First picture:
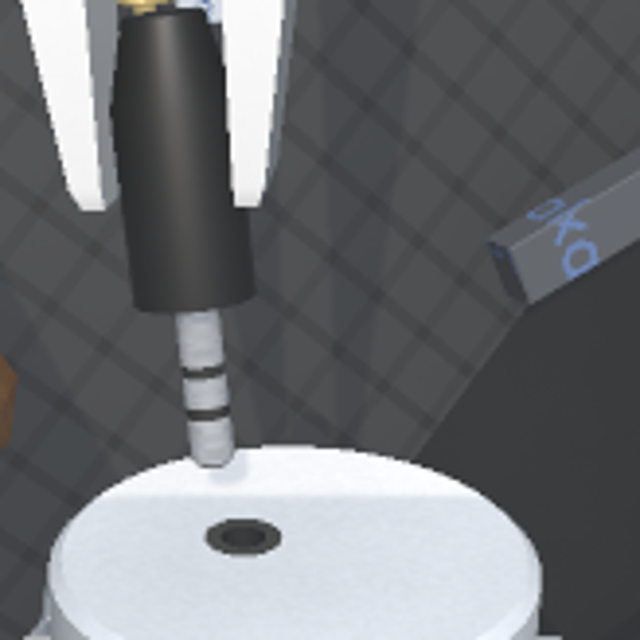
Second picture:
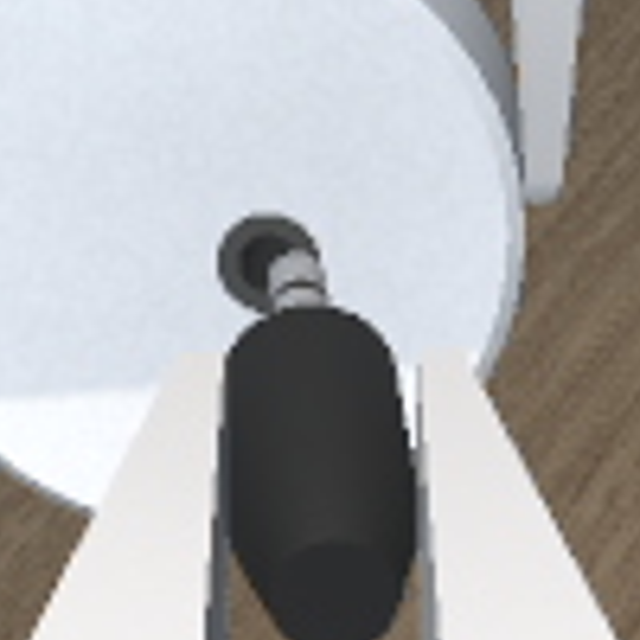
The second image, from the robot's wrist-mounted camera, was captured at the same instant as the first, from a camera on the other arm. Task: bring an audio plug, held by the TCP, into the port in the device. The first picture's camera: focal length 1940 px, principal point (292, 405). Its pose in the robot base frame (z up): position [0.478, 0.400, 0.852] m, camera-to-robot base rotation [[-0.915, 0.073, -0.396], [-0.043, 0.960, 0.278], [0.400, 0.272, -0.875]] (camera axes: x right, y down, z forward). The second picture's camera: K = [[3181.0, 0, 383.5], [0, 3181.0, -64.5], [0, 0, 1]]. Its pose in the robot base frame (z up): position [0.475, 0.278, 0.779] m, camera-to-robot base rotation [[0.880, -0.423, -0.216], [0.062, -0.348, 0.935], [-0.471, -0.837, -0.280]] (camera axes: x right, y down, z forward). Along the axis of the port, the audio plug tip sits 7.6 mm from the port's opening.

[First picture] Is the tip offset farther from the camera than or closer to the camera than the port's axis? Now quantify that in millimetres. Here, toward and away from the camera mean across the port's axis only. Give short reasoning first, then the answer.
The first picture: tip at (214, 464), port at (243, 537)
The second picture: tip at (296, 275), port at (268, 263)
Let g be the gap along the axis, d the offset away from the first picture's camera, and s the offset to the right in the first picture
s ≈ -2.4 mm
In the first picture it looks 5.9 mm out along the axis: 0.88 g + 0.48 d = 5.9
In the second picture it looks 0.3 mm out along the axis: 0.31 g + 0.89 d + 0.35 s = 0.3
Solving: g = 7.4 mm, d = -1.3 mm
Answer: Closer, 1.3 mm

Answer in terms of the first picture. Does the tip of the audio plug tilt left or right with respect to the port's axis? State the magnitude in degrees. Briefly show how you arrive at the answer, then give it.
Tip at (214, 464)
30 mm back along its center line: (172, 98)
If it were straight, that would be at (214, 108)
The difference has a component of 43.4 px left
At about 13.09 px/mm, that's 43.4 / 13.09 = 3.3 mm
Its tail end leans asin(3.3 / 30) = 6° that way, so its tip points right
Answer: Right, 6°

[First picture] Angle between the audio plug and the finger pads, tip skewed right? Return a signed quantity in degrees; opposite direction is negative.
+3

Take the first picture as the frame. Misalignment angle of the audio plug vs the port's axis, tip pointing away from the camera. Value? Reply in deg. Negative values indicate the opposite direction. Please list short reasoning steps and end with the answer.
If it were straight, the audio plug would be seen about 63° from end-on
It's seen about 72° from end-on
Its tail end leans 72 - 63 = 9° farther from the camera, so its tip points closer to the camera
Answer: -9

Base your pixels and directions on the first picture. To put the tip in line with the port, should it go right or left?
Right

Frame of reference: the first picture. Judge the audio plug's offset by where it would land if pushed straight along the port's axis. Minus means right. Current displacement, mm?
2.4 mm
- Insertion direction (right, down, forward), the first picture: [-0.02, 0.91, 0.42]
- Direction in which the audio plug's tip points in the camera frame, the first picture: [0.10, 0.96, 0.28]
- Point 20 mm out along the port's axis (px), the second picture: (238, 369)
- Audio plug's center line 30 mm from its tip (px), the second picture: (326, 531)
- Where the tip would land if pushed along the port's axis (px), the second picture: (305, 238)
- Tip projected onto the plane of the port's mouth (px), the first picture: (214, 545)

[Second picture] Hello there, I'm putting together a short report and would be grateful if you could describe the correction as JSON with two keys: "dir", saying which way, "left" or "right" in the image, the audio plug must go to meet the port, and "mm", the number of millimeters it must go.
{"dir": "left", "mm": 1.8}

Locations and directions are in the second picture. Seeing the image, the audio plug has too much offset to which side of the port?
The right

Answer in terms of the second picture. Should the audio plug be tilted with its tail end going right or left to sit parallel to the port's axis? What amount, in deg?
Left, 9°

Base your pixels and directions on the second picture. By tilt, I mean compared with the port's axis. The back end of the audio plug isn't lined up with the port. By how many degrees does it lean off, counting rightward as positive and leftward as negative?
+9°
